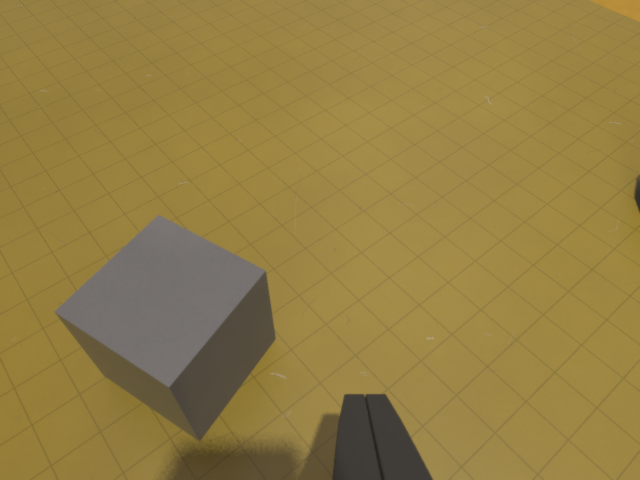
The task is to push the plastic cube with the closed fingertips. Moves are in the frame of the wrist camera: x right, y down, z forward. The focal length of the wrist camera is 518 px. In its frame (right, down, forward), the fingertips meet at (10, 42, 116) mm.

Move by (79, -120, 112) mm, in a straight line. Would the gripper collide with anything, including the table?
No

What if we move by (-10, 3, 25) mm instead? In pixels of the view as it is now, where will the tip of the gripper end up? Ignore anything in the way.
(321, 403)
